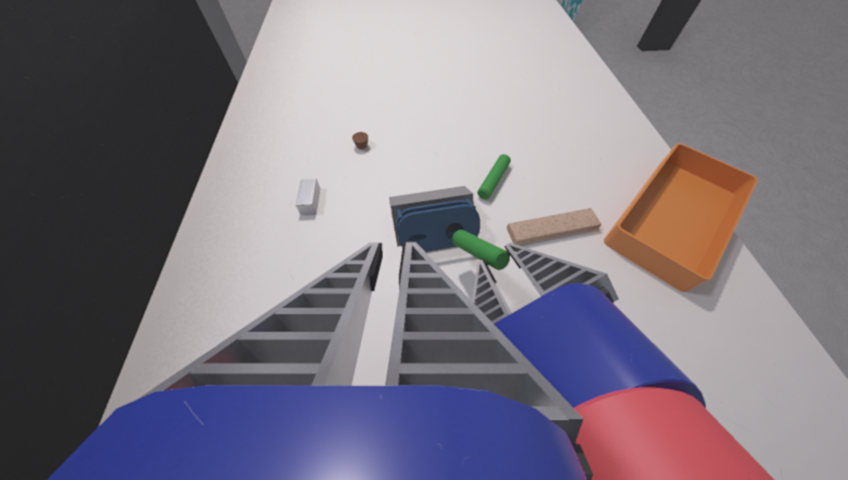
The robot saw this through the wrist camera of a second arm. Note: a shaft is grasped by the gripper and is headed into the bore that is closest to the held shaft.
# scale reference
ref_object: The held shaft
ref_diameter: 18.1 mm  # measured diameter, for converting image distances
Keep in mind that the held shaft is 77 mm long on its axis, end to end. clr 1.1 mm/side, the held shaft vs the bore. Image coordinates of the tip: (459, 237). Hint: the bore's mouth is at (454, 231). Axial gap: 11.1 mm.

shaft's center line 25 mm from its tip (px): (471, 244)
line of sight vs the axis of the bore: 28°
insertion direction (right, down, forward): [-0.17, -0.41, 0.90]
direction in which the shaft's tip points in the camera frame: [-0.37, -0.25, 0.90]
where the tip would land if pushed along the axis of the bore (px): (456, 233)
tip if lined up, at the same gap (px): (457, 235)

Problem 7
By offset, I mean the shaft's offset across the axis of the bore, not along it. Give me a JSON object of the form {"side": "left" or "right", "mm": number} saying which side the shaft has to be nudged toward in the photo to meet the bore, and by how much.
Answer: {"side": "left", "mm": 2}

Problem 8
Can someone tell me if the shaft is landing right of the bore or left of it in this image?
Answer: It's landing right of it.

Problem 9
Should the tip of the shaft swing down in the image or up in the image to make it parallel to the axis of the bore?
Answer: up

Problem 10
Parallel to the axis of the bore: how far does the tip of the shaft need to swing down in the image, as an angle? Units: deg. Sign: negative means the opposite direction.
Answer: -8

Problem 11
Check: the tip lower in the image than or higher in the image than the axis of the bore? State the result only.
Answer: lower
